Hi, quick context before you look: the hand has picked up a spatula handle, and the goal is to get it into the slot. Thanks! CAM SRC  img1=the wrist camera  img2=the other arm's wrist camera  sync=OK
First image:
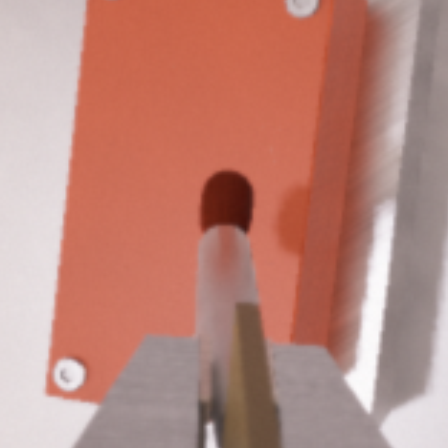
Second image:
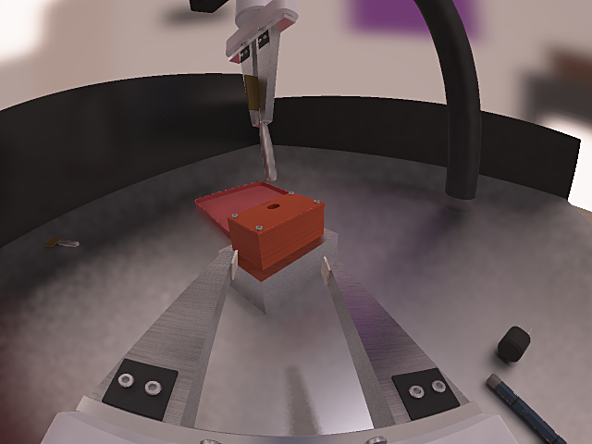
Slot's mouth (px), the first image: x=226, y=207
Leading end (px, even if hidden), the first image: x=223, y=256
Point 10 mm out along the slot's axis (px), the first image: x=211, y=210
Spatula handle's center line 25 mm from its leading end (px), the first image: x=225, y=300
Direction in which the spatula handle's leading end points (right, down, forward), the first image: [-0.08, -0.20, 0.98]
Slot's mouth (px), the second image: x=273, y=206
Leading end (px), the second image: x=271, y=181
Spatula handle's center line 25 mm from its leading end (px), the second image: x=268, y=156
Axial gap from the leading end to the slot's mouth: 24 mm
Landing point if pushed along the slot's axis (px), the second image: x=273, y=202
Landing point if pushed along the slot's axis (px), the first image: x=257, y=245

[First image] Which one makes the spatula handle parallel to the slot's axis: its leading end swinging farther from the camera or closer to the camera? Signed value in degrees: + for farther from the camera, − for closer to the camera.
-14

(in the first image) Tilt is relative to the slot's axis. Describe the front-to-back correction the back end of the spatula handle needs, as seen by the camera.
Leaning away from the camera

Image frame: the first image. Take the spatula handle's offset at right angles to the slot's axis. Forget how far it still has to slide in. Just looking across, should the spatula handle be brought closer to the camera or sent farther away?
farther away

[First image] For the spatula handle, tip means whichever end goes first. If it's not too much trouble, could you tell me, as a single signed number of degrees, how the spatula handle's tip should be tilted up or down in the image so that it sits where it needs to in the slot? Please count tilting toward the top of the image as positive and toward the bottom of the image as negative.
-13°

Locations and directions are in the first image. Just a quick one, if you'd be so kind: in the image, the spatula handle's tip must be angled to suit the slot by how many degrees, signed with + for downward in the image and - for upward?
+13°

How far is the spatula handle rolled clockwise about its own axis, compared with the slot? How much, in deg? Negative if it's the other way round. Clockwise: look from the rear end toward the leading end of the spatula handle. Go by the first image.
-1
